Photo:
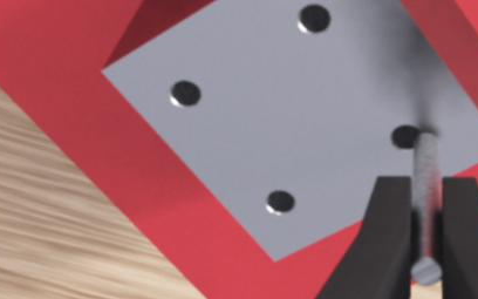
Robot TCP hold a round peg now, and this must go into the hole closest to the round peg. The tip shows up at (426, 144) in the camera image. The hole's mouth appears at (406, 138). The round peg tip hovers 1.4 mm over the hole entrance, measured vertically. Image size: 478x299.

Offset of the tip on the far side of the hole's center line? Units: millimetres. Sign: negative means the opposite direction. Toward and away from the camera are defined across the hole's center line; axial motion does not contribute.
0.1

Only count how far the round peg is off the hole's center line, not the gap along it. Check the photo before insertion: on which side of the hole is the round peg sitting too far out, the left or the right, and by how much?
The right, 3.8 mm

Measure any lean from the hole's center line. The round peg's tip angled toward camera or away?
away

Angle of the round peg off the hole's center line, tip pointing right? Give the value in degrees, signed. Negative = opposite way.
0

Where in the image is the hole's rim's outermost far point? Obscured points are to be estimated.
(406, 150)

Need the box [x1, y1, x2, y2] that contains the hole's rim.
[391, 126, 421, 150]

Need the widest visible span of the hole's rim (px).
30

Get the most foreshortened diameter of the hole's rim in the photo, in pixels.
24

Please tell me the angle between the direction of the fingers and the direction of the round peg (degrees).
0

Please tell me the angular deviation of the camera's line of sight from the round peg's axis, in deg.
26

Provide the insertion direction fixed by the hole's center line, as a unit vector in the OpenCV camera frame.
[0.07, -0.50, 0.86]

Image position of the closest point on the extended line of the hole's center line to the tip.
(406, 142)

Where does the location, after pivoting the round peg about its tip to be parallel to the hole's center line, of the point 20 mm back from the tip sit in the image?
(424, 212)

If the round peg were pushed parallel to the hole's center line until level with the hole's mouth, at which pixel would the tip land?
(426, 139)
